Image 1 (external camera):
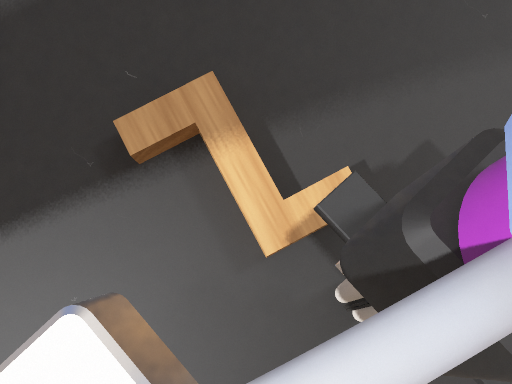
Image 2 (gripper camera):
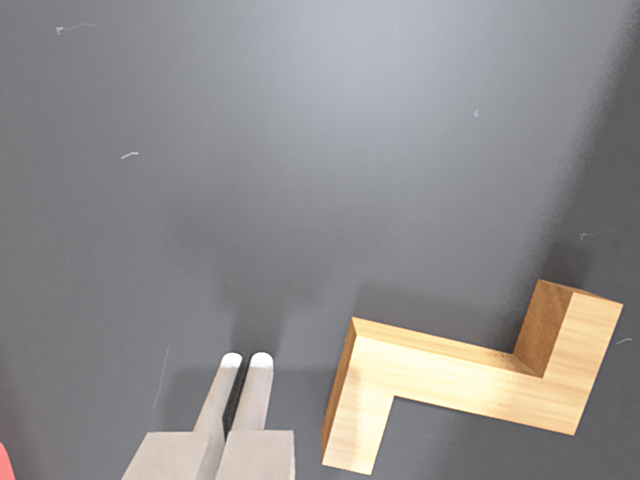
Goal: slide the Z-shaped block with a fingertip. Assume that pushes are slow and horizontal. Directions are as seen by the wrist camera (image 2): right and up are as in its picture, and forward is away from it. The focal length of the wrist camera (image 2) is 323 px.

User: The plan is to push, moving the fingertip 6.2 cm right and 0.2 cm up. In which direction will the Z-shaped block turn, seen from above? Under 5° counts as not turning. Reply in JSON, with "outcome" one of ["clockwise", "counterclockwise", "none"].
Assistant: {"outcome": "none"}

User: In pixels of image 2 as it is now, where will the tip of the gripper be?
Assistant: (399, 361)

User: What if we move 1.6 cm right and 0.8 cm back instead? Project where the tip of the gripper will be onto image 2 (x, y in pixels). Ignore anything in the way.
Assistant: (285, 373)

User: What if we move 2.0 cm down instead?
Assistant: (248, 414)
